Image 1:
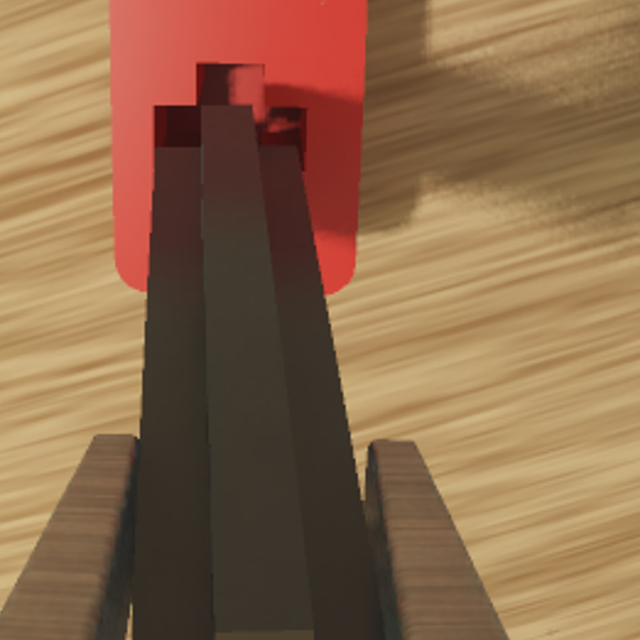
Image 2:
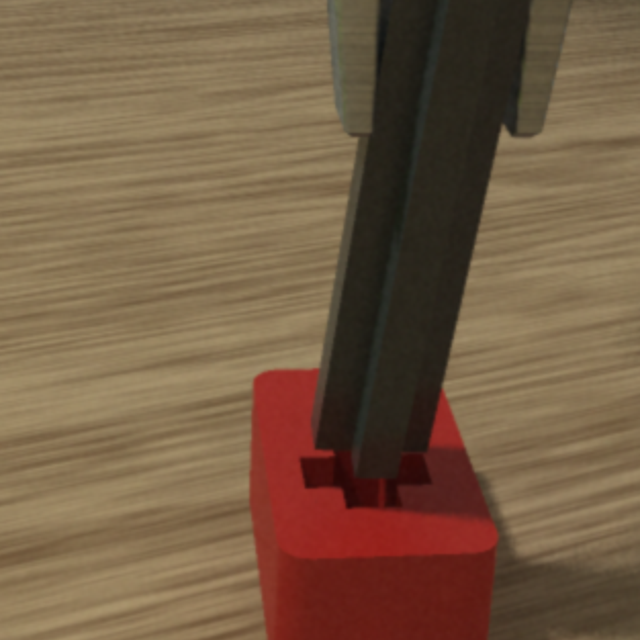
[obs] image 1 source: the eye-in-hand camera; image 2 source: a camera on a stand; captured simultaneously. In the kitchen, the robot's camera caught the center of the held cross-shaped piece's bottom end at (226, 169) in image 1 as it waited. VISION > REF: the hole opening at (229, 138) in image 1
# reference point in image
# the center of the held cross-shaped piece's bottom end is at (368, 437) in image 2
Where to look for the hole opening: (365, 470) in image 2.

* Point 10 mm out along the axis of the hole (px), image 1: (227, 156)
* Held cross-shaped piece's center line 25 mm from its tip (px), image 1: (232, 265)
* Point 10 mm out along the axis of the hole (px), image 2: (368, 420)
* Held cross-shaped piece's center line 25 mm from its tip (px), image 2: (391, 321)
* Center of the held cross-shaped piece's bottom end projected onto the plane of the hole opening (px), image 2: (365, 478)
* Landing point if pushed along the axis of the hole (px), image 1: (227, 154)
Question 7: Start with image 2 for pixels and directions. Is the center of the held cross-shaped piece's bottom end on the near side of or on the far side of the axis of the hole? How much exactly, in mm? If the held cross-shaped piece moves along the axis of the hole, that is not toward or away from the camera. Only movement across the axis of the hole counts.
2.3 mm to the near side
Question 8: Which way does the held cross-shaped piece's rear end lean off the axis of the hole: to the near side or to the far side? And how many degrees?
11° to the near side
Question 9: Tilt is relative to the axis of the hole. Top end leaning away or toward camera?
toward
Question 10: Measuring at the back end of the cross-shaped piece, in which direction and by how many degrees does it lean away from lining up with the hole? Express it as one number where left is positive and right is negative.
-6°
